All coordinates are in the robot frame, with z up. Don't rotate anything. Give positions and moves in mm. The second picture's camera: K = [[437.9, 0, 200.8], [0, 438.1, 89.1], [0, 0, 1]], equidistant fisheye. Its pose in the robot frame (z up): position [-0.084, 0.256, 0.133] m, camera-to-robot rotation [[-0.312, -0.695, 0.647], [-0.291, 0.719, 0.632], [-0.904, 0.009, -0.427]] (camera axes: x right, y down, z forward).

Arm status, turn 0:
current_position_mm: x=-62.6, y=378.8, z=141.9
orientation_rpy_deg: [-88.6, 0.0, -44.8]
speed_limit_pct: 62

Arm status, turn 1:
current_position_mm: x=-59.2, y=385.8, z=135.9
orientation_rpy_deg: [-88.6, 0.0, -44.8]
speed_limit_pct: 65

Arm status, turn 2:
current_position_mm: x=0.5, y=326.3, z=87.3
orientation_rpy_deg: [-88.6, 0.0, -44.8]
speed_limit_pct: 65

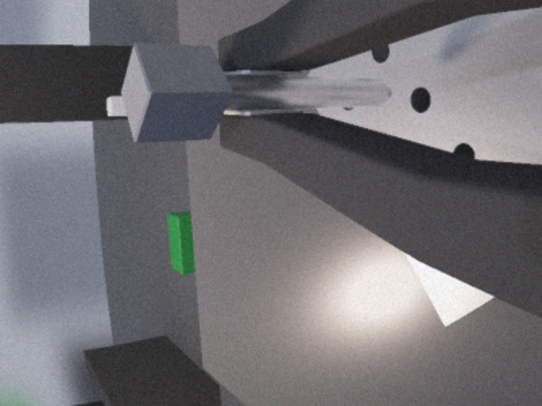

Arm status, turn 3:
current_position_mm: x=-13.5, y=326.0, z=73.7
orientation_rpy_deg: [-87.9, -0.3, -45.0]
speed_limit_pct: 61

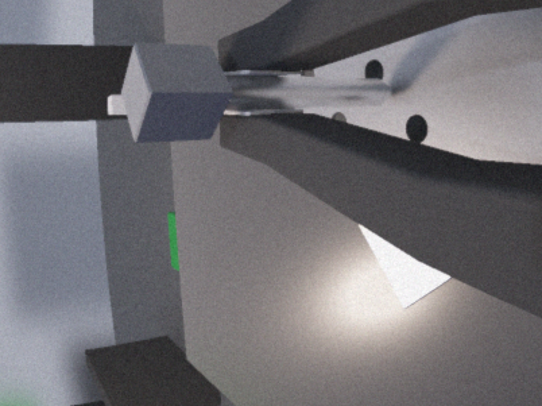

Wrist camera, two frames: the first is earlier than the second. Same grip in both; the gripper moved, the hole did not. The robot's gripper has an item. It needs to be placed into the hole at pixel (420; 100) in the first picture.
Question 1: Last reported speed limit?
61%
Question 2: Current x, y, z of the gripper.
x=-13.5, y=326.0, z=73.7
